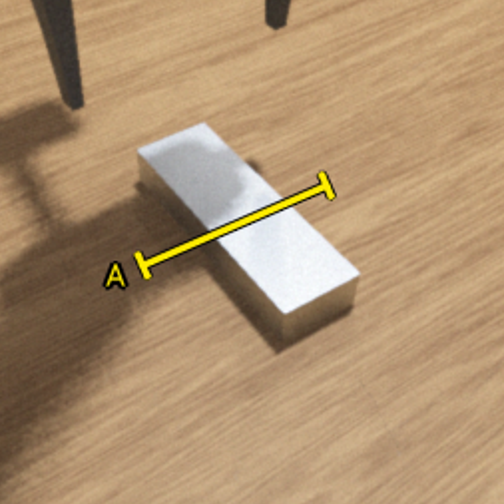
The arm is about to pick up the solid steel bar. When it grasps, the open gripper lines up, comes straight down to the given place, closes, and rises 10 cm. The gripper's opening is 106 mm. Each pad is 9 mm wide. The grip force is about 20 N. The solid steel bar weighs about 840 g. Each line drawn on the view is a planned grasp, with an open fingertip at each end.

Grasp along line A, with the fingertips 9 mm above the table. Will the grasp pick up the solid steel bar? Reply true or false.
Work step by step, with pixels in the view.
Open fingertips: [142, 265] and [326, 185]
Way in: clear.
The fingers overlap it by 12 mm from their tips.
Width at the pads: 40 mm
Once gripped, the pads press on it head-on.
Weight: about 840 g
Center of mass: [238, 221], 1 mm horizontally from the middle of where it's gripped
The pads can hold that.
Answer: true
